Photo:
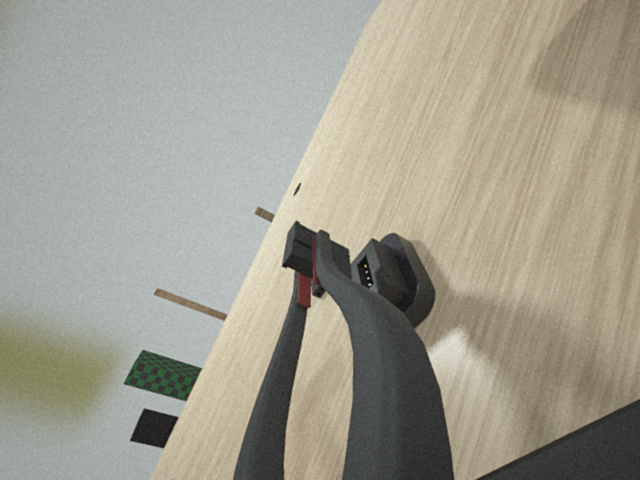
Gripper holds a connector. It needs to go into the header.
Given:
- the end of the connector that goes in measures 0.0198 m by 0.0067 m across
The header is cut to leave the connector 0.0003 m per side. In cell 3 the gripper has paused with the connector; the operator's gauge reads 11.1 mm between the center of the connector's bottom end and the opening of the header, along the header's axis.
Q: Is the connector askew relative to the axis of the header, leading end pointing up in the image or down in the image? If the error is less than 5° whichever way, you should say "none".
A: none
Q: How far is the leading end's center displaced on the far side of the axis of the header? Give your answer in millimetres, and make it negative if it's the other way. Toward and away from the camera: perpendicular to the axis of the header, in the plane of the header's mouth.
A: -5.6
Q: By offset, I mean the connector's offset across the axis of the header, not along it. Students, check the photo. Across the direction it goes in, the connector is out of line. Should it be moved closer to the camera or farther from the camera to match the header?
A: Farther
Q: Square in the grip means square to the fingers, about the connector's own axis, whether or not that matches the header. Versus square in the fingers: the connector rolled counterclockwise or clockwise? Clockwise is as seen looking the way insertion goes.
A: clockwise
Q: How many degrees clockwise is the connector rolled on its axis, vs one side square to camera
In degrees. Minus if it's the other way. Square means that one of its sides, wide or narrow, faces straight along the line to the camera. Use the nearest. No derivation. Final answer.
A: 36
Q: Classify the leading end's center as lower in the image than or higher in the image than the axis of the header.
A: lower
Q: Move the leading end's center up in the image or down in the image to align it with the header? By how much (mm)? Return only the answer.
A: 1.9 mm up
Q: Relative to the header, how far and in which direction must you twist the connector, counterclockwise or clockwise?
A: Twist it 4° counterclockwise.
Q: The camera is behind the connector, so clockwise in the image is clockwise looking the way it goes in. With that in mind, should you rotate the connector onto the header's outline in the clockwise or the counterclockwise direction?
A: Rotate it in the counterclockwise direction.
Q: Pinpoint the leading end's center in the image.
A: [346, 269]
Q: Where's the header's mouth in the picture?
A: [364, 273]
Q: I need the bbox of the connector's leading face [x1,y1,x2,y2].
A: [340, 249, 352, 292]
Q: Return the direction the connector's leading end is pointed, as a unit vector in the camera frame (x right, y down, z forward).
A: [0.85, 0.43, 0.30]
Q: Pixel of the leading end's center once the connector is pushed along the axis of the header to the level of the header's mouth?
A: [368, 280]
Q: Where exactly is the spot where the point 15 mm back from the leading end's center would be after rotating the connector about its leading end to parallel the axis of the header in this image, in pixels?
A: [314, 254]
